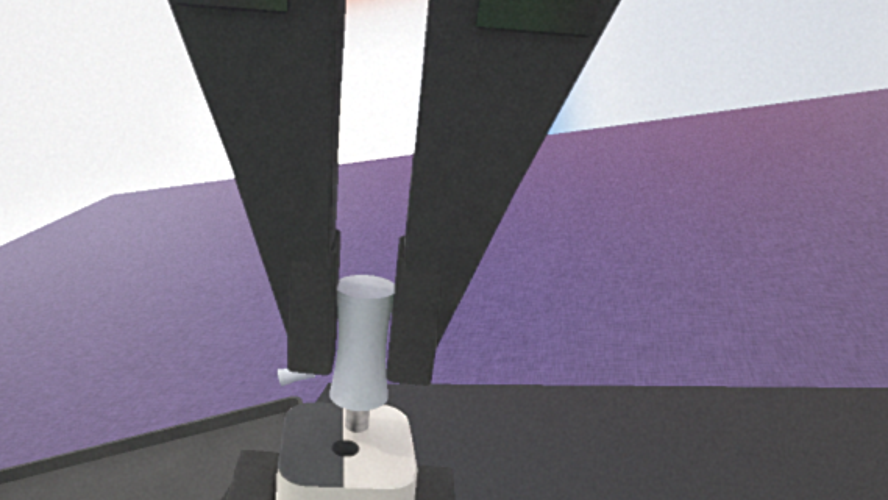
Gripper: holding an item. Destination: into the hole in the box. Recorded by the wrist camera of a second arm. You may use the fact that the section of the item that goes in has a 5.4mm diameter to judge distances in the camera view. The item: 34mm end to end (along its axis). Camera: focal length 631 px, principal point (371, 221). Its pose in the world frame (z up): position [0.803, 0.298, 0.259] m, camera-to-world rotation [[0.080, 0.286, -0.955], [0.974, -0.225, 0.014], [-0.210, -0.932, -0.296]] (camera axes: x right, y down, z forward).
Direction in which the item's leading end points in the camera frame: [-0.06, 0.96, 0.28]
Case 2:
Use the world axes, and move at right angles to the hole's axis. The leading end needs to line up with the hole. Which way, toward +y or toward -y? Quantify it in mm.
-y, 3 mm
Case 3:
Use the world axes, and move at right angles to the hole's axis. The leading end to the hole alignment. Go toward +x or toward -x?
+x
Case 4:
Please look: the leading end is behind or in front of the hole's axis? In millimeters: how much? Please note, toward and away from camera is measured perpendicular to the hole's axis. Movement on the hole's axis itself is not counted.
Behind, 6 mm
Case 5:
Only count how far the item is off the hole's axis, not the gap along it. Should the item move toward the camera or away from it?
toward
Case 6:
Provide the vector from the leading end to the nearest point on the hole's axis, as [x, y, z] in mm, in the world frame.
[5.5, -2.5, 0.7]
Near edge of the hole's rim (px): (344, 457)
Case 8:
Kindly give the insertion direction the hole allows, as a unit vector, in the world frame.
[0.00, -0.28, -0.96]
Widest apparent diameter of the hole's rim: 28 px
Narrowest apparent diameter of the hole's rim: 18 px
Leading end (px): (356, 425)
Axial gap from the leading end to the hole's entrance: 2 mm
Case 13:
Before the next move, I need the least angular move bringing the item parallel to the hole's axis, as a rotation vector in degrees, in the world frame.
[-1, 0, 0]
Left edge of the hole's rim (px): (331, 447)
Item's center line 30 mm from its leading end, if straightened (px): (366, 302)
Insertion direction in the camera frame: [-0.08, 0.96, 0.28]
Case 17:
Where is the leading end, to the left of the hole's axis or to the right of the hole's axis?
Right
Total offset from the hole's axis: 6 mm
